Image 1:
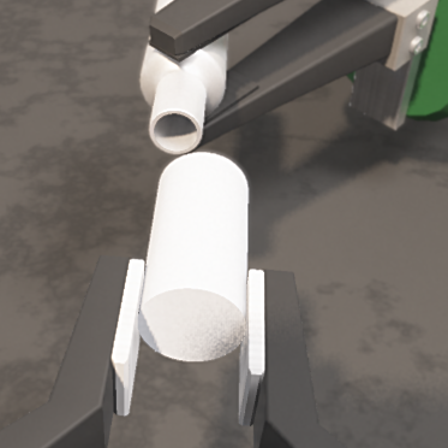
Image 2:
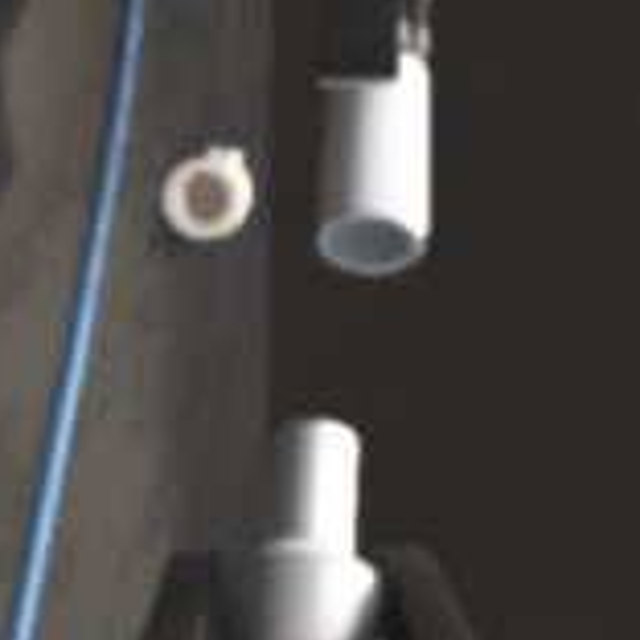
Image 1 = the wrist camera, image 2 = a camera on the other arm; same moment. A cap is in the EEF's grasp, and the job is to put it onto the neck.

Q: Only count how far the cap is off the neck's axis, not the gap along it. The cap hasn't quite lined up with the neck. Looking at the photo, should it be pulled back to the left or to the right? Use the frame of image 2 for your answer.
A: It should be pulled back to the left.

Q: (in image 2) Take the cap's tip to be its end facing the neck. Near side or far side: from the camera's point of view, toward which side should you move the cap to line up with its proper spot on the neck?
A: Far side

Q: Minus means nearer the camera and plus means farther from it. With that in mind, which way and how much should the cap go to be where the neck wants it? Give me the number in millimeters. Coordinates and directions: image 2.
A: +6.9 mm
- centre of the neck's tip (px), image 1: [175, 132]
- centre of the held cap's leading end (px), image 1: [203, 189]
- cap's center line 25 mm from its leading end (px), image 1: [193, 300]
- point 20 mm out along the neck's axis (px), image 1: [166, 195]
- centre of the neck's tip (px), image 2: [313, 439]
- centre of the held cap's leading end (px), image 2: [369, 243]
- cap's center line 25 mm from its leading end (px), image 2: [375, 104]
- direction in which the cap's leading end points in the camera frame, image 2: [-0.10, 0.72, -0.68]
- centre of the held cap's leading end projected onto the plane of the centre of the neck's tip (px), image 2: [362, 417]
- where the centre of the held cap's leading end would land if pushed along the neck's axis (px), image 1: [210, 106]
